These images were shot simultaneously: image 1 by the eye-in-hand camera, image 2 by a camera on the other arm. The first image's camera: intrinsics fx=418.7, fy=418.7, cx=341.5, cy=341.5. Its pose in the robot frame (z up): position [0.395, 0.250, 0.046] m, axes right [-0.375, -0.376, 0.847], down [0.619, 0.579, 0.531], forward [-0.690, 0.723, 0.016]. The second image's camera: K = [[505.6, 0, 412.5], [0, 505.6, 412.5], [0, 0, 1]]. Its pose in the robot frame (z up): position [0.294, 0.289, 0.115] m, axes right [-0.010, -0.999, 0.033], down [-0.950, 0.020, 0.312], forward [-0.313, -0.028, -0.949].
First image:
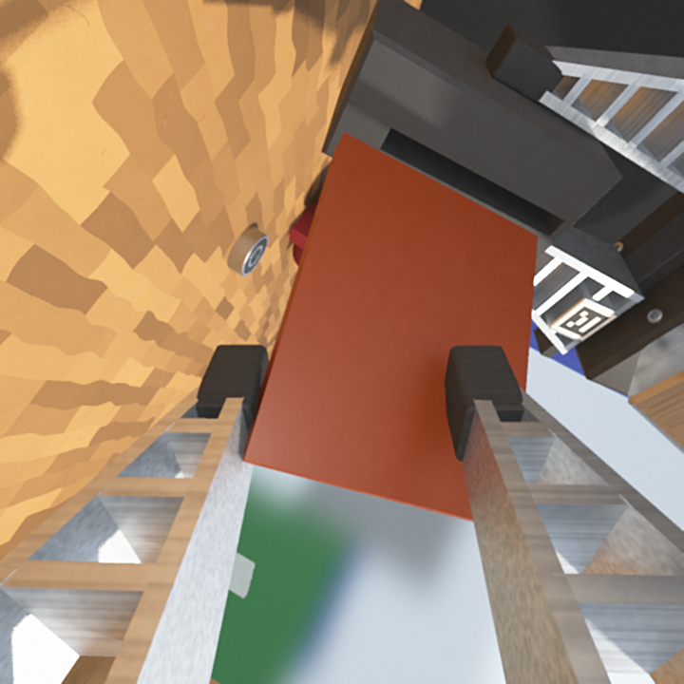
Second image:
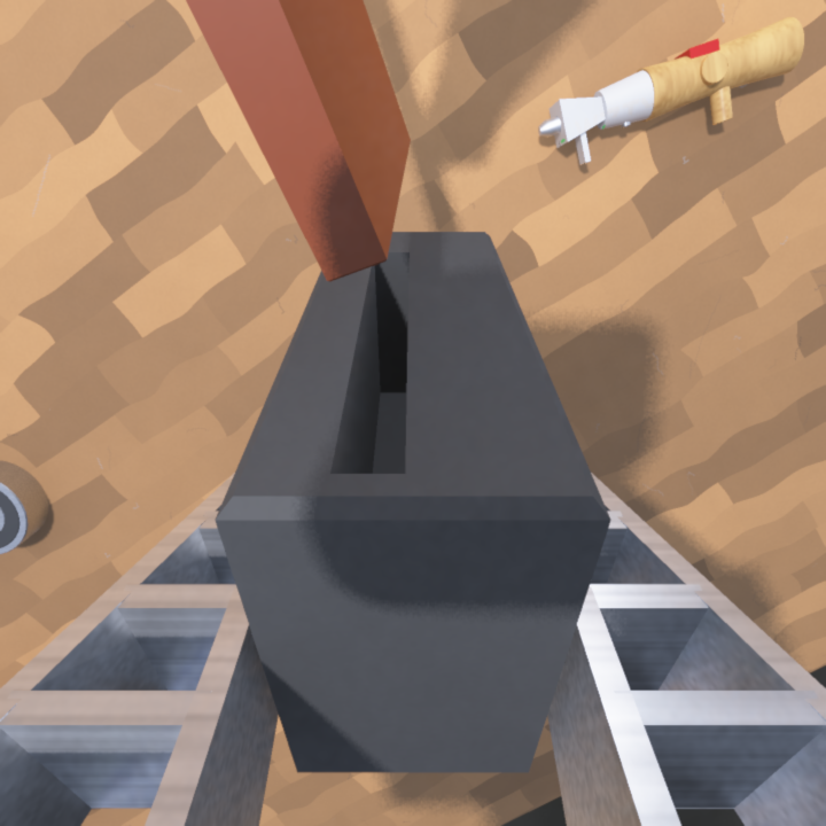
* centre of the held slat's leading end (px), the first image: (442, 194)
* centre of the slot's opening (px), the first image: (476, 186)
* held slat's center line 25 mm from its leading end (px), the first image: (424, 289)
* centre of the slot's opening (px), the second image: (384, 323)
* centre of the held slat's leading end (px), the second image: (383, 189)
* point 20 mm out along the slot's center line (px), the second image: (377, 127)
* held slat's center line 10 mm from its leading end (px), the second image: (347, 97)
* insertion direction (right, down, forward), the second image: [0.00, 0.82, 0.58]
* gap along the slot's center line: 12 mm
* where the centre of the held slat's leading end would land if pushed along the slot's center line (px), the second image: (386, 288)
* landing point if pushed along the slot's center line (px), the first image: (439, 168)

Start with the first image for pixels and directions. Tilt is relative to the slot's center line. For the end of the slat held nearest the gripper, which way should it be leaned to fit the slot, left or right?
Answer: right

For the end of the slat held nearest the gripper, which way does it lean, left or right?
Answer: left

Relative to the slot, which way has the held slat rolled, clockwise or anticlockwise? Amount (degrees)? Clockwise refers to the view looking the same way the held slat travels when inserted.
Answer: clockwise, 2.3°

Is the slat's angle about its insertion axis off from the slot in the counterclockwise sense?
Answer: No.

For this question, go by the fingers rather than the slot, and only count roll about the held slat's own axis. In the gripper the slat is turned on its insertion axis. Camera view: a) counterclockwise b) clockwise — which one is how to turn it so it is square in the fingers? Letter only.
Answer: a

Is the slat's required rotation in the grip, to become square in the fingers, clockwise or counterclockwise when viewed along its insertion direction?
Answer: Counterclockwise

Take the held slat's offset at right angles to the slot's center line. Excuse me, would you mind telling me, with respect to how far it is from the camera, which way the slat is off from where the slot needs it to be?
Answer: Too near the camera

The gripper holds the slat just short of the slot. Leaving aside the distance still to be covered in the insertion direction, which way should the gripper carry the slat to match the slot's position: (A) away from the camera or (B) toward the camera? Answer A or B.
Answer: A

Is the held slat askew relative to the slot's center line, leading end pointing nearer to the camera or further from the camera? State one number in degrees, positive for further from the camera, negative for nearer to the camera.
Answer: -16.4

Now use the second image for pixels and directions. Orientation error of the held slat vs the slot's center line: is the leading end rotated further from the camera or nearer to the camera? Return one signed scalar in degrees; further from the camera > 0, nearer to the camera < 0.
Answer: 0.2
